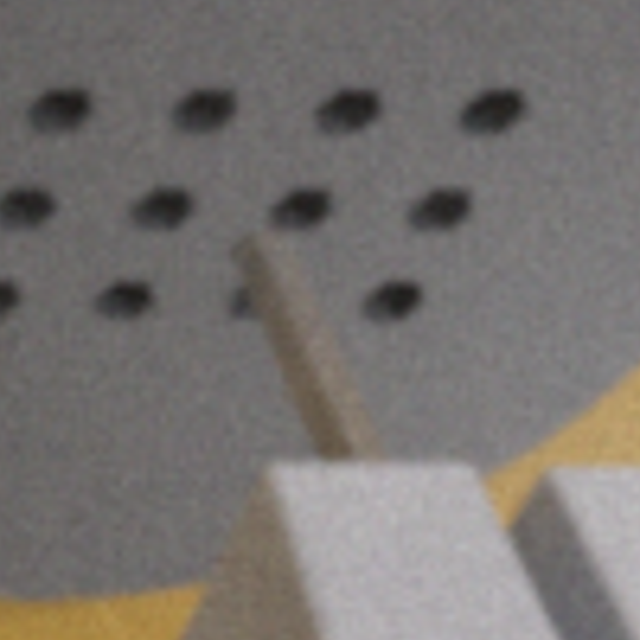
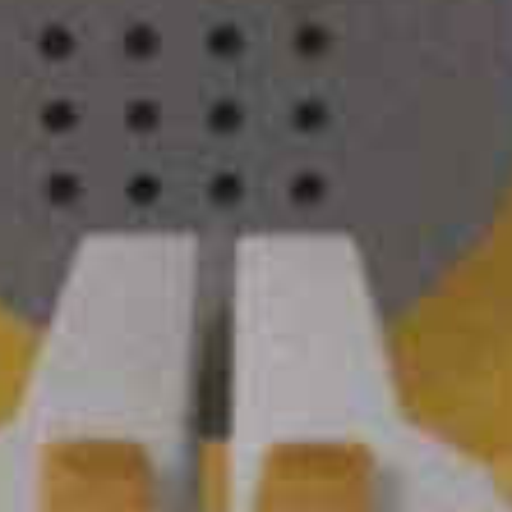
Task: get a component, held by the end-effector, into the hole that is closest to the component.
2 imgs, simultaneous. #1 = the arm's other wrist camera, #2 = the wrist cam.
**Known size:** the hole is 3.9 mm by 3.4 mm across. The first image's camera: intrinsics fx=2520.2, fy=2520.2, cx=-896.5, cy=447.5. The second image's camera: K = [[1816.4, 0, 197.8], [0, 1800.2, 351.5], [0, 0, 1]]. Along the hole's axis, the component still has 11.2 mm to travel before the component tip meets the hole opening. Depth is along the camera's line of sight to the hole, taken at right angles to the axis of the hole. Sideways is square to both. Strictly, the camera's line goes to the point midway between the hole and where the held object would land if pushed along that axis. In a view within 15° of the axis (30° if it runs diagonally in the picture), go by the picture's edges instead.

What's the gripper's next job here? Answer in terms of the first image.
It's lined up and straight, so push it straight in.
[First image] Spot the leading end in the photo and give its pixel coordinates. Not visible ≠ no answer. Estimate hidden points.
(258, 246)
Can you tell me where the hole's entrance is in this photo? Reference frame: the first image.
(203, 112)
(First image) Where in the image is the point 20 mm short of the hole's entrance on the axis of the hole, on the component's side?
(309, 362)
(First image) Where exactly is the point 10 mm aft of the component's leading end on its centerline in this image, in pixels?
(316, 376)
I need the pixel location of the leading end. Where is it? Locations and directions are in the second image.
(225, 233)
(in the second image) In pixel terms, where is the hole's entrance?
(226, 190)
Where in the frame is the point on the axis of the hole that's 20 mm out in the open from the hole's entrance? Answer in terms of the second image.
(223, 270)
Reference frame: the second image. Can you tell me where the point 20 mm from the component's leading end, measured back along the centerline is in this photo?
(221, 327)
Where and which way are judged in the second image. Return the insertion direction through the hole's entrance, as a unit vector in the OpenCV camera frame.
[0.03, -0.45, 0.89]
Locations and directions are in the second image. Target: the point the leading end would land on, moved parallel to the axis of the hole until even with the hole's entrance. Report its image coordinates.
(227, 190)
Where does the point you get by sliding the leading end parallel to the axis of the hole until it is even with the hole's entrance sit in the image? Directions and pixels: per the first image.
(201, 112)
